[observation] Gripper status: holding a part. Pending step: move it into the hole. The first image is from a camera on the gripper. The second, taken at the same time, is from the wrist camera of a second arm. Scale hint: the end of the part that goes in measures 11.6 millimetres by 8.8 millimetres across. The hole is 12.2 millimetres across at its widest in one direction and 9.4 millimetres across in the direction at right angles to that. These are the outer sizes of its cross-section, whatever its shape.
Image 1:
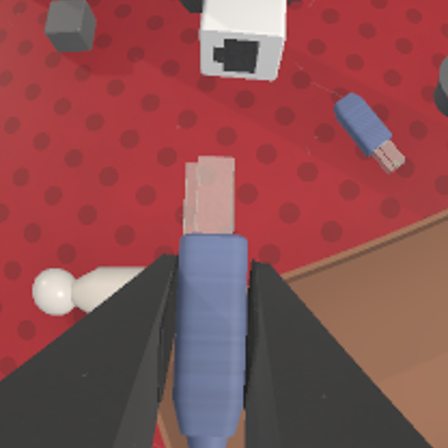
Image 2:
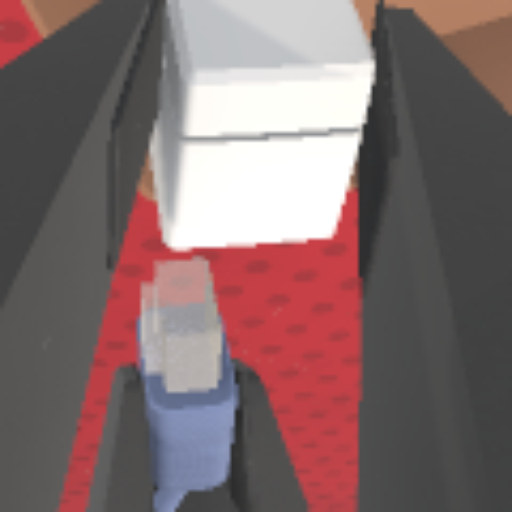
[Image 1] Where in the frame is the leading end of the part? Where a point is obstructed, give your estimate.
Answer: (215, 167)
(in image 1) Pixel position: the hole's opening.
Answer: (240, 56)
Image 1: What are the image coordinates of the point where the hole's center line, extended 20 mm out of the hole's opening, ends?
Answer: (233, 143)
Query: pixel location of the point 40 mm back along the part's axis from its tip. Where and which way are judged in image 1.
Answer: (208, 382)
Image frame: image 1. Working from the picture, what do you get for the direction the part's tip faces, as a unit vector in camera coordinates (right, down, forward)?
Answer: [0.03, -0.90, 0.44]
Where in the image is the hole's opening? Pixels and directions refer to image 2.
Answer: (236, 180)
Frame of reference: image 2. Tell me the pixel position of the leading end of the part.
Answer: (187, 295)
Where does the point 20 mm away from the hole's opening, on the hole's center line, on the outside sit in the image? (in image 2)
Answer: (217, 286)
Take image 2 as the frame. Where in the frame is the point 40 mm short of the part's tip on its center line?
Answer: (183, 433)
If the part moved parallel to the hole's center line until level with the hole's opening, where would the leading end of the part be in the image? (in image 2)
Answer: (205, 169)
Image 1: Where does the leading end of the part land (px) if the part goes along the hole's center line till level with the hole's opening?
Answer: (225, 60)
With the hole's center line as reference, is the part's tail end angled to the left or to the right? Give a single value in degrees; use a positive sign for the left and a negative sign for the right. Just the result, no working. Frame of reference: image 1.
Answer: -3
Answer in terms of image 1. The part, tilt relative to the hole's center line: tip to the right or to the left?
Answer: left
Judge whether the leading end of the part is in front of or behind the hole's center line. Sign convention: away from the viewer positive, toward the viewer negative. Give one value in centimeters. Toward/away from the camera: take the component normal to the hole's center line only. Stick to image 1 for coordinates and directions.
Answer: 0.2
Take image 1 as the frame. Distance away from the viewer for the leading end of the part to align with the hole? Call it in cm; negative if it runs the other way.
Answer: -0.2
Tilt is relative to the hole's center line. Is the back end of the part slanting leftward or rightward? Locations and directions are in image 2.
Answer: It slants rightward.
